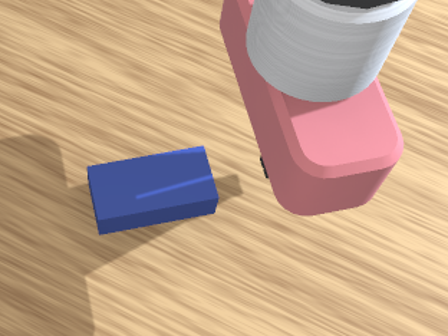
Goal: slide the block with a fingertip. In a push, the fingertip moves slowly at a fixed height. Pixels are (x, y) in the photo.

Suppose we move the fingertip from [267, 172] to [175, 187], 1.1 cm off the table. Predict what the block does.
It slides along with almost no turn.
